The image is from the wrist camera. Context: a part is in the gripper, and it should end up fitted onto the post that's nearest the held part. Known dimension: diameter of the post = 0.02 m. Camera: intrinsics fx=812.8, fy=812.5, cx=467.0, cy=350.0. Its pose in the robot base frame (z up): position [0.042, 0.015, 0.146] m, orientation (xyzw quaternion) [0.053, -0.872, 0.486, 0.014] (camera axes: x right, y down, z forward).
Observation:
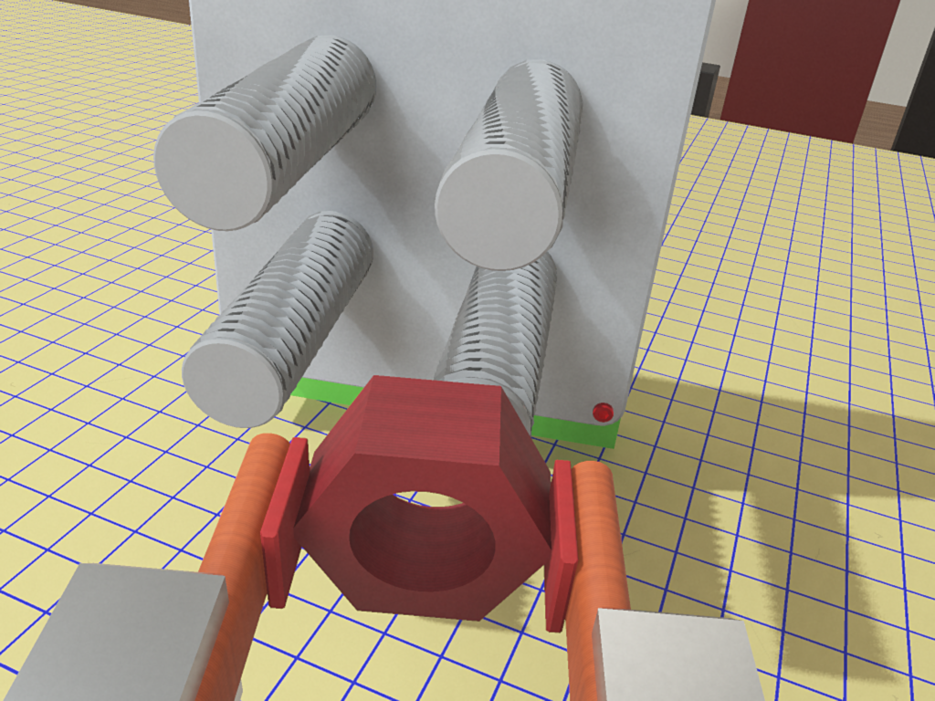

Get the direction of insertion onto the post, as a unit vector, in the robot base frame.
[-0.09, -1.00, 0.00]
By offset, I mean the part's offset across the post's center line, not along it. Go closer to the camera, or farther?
Farther.
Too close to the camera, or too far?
Too close.
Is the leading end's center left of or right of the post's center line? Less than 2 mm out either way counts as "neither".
left
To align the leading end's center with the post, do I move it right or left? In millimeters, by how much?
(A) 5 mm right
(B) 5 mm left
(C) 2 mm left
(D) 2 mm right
A
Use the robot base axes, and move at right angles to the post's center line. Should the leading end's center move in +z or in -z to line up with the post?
-z
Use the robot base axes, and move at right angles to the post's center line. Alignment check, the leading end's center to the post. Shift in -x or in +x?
-x
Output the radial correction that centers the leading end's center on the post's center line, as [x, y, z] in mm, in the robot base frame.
[-4.6, 0.4, -4.1]
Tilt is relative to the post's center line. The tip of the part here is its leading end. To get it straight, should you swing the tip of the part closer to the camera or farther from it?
farther
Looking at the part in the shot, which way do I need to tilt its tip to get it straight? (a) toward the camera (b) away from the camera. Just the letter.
b
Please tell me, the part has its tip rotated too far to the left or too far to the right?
Too far to the left.
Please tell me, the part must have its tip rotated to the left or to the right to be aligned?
To the right.
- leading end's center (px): [432, 460]
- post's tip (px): [475, 427]
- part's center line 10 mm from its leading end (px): [426, 507]
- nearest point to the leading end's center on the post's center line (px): [459, 485]
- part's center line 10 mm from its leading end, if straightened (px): [418, 503]
